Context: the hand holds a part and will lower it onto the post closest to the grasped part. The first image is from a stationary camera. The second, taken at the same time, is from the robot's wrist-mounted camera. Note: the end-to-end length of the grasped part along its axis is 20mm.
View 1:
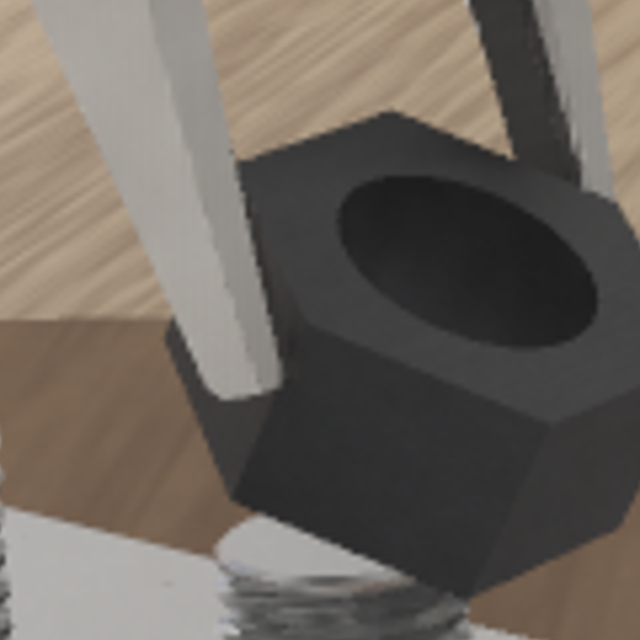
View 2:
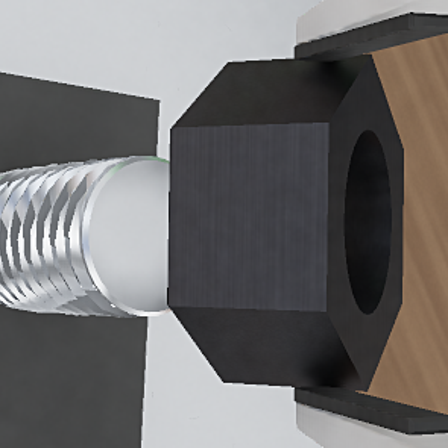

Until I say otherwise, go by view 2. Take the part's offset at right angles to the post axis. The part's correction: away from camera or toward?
Toward the camera.

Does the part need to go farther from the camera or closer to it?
Closer to the camera, by 4.9 mm.

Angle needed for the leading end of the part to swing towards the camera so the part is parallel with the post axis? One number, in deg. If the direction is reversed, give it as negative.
-30

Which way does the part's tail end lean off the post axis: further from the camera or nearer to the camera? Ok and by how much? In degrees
Further, 30°

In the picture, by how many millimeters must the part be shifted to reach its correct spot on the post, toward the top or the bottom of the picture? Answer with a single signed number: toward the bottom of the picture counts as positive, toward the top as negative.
+1.6 mm

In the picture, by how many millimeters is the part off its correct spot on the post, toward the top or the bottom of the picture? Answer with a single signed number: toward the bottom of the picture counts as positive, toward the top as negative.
-1.6 mm

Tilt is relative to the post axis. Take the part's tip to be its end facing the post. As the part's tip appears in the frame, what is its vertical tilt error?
Tip tilted up
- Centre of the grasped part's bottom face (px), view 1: (389, 435)
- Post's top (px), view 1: (340, 538)
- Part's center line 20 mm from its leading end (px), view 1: (466, 263)
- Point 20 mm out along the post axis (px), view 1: (329, 327)
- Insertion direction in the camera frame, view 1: [0.07, 0.97, 0.25]
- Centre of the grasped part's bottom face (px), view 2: (223, 221)
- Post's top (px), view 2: (152, 236)
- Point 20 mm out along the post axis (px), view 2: (243, 233)
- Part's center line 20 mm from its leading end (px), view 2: (366, 222)
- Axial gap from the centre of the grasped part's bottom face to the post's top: 10.0 mm
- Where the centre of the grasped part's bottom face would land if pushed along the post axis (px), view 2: (179, 223)
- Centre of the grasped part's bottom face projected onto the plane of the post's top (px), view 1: (394, 541)

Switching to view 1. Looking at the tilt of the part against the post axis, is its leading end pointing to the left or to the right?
Left

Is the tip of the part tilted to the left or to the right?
The tip is tilted to the left.
